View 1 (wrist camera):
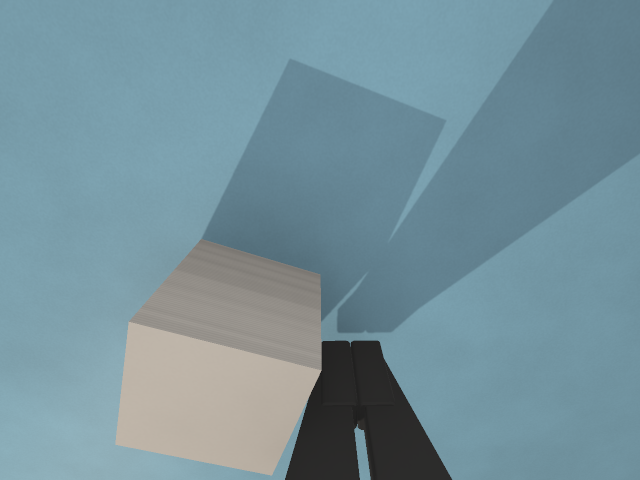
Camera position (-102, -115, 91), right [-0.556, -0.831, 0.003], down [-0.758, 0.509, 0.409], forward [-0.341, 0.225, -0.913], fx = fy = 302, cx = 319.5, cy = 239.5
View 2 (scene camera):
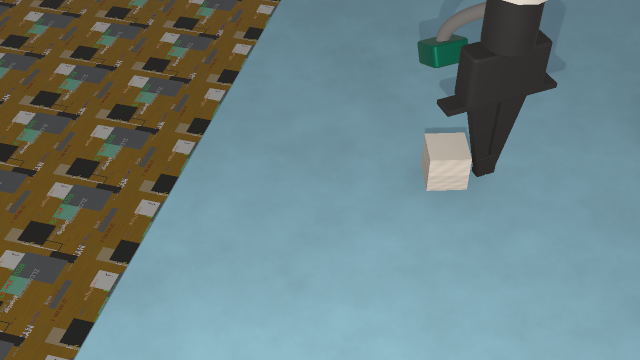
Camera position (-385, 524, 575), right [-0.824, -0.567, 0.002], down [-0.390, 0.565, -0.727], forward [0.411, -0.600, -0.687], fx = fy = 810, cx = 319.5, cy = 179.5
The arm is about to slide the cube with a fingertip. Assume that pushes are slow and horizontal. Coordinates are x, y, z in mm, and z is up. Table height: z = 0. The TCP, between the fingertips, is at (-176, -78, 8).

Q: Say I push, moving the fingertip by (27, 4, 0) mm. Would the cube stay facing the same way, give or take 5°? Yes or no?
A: No

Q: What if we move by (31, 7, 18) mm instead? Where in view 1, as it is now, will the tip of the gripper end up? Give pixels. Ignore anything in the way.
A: (275, 340)
